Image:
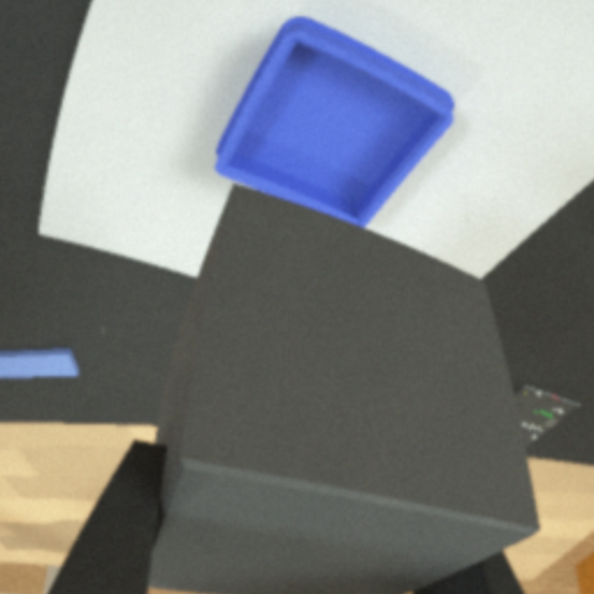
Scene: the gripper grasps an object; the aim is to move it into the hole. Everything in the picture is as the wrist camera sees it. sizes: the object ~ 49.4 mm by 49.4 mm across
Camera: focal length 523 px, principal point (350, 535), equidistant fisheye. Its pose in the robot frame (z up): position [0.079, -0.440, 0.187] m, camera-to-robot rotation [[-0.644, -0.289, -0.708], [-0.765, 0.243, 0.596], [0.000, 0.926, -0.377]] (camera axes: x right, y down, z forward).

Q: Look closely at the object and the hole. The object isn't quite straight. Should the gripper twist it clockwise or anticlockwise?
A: clockwise
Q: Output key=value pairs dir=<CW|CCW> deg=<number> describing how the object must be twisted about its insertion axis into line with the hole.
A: dir=CW deg=3
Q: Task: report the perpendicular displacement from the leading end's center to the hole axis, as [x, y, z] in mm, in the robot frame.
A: [-0.6, -1.1, 0.0]
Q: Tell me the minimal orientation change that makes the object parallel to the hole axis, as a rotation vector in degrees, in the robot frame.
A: [-1, 2, 0]
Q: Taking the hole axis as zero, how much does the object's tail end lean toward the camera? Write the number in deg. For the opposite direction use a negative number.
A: -1
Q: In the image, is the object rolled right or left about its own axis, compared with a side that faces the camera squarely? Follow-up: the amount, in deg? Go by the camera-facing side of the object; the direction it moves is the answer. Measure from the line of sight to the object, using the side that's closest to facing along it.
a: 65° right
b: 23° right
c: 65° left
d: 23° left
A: b
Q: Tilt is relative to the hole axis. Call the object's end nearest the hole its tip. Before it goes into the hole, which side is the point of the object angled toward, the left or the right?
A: It's angled toward the left.
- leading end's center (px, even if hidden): (312, 315)
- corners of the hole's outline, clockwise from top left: (295, 43), (440, 118), (356, 221), (227, 167)
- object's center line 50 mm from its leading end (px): (310, 548)
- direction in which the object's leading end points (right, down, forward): [-0.03, -0.93, 0.36]
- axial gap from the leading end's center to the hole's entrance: 8.7 cm
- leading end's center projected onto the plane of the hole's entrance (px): (326, 139)
